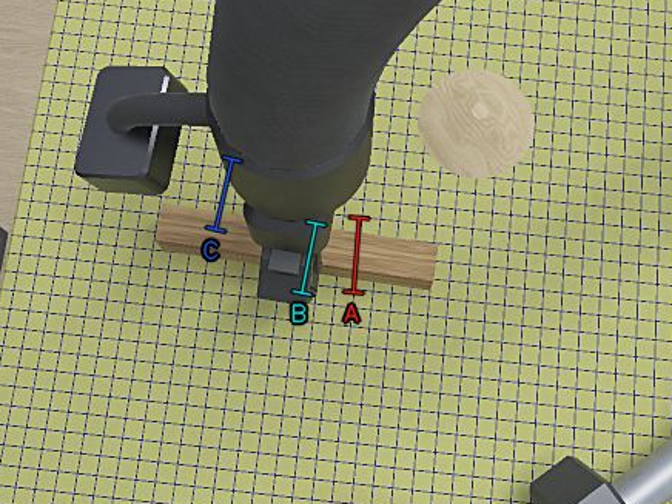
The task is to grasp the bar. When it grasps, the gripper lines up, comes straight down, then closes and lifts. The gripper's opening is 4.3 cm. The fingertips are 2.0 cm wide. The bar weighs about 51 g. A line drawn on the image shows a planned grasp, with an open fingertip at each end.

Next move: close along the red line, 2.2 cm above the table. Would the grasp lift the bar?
Yes
